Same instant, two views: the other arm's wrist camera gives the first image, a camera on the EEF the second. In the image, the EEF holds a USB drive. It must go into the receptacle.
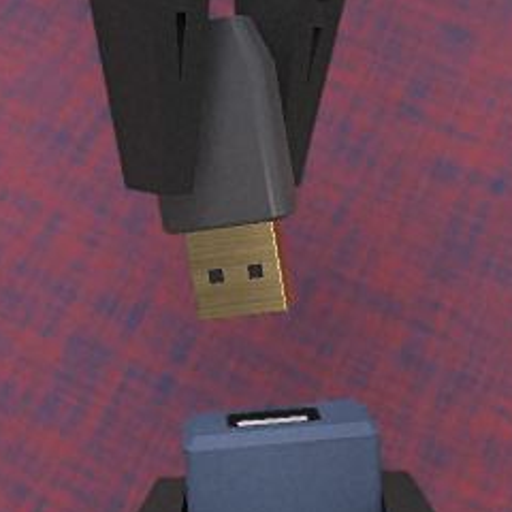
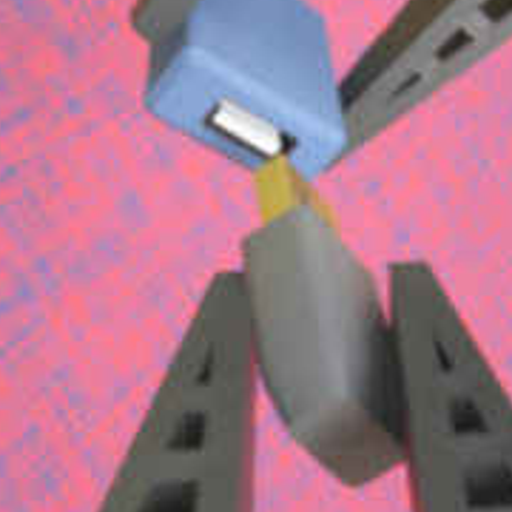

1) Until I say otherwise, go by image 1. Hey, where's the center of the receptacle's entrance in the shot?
(273, 417)
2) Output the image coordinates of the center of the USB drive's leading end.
(247, 312)
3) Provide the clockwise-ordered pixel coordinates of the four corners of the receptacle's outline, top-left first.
(227, 415), (314, 407), (319, 419), (229, 427)
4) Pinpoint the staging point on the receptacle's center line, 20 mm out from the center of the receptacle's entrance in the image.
(266, 275)
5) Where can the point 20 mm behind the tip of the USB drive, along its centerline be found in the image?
(221, 160)
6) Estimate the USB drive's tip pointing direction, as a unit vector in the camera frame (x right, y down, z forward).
[0.16, 0.98, 0.15]
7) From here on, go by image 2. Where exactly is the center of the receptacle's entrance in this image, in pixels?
(250, 132)
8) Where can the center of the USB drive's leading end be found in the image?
(294, 191)
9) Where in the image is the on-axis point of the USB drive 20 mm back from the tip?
(320, 312)
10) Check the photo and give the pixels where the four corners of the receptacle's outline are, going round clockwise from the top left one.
(223, 96), (298, 141), (277, 166), (202, 122)
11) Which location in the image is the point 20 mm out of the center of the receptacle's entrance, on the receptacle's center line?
(254, 223)
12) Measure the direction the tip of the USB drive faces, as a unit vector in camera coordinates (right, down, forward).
[-0.17, -0.51, 0.84]
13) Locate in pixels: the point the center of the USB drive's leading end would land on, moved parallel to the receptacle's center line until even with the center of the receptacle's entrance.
(287, 120)
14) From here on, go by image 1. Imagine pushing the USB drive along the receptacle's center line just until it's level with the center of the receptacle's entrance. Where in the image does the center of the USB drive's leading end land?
(254, 430)
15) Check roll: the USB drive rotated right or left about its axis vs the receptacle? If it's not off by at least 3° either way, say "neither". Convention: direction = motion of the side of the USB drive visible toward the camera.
left
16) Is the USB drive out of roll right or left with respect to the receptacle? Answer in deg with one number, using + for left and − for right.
+20
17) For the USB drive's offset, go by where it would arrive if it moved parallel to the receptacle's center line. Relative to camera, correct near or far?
Far
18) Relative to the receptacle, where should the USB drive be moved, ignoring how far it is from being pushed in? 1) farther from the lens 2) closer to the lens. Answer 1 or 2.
1
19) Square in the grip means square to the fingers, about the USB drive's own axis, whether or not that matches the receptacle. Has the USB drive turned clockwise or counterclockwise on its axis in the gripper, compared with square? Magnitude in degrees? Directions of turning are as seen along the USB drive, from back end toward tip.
31° counterclockwise
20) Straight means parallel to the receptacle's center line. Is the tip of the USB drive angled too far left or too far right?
Too far right
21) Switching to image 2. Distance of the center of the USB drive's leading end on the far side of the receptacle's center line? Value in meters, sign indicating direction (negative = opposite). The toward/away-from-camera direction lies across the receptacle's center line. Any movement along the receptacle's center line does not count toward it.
-0.001
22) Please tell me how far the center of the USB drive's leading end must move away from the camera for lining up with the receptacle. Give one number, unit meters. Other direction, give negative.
+0.001
